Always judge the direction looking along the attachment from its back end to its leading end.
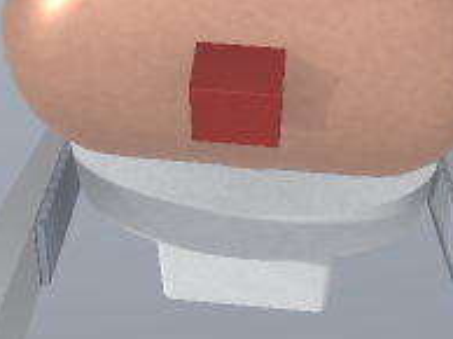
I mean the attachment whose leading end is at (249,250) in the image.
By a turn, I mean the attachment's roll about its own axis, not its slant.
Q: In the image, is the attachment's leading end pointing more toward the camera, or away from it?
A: Away
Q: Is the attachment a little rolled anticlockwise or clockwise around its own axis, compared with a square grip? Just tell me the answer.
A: Clockwise
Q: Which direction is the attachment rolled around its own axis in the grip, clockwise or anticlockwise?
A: Clockwise
